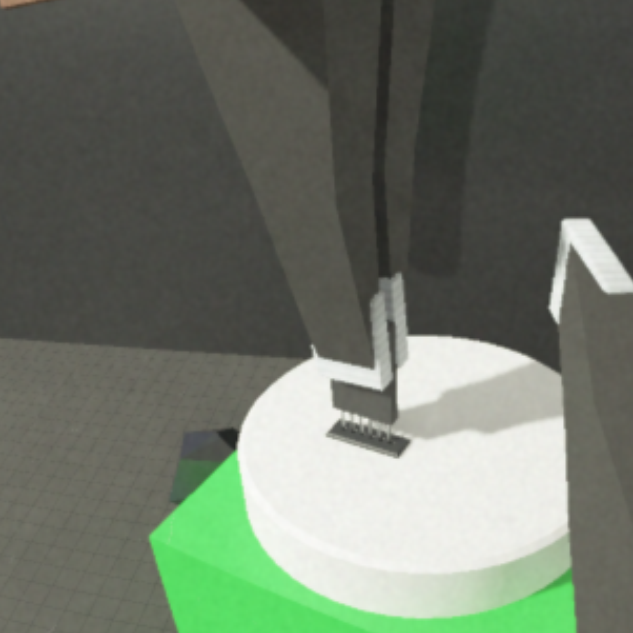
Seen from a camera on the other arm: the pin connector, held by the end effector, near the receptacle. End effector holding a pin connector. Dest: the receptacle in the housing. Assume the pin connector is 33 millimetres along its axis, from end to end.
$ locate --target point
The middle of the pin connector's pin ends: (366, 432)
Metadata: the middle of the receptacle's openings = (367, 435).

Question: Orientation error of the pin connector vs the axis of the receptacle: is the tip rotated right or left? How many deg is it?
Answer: Right, 1.3°
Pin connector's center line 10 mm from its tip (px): (364, 400)
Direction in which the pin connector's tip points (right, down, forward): [0.03, 0.84, 0.54]
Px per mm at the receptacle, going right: 4.1
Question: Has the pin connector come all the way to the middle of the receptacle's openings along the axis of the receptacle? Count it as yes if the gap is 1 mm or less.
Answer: Yes
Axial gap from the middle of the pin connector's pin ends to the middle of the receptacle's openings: 0 mm
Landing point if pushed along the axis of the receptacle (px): (366, 432)
